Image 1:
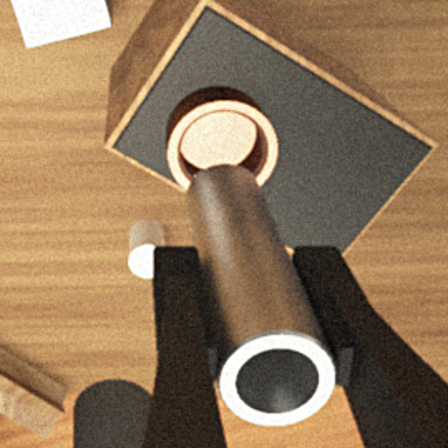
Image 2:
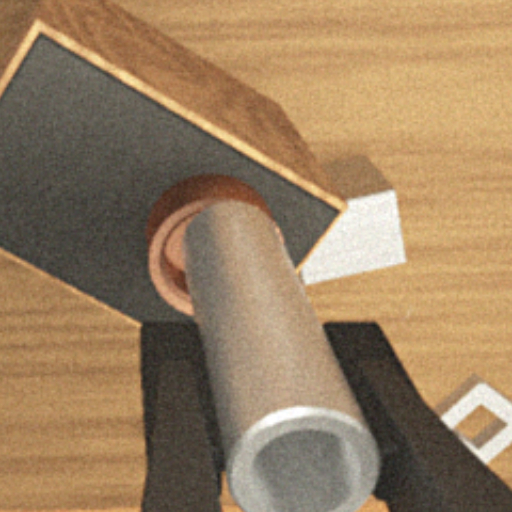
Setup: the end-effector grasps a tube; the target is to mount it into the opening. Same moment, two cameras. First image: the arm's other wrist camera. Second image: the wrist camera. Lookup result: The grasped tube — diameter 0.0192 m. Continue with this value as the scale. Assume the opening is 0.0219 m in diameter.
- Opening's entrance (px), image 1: (222, 152)
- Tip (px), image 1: (223, 197)
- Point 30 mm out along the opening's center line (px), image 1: (244, 212)
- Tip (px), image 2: (229, 246)
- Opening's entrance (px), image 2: (217, 259)
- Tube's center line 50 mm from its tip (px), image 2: (289, 428)
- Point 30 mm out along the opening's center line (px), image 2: (240, 347)
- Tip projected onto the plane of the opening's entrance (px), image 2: (223, 224)
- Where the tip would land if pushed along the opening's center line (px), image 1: (217, 180)
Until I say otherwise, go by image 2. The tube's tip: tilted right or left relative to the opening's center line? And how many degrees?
Left, 0.4 degrees
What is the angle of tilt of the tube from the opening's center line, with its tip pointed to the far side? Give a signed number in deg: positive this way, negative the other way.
0.1
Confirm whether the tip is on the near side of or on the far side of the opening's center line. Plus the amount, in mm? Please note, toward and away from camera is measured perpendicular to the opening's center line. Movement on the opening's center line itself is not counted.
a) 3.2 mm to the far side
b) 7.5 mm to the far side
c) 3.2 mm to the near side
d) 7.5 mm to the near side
d
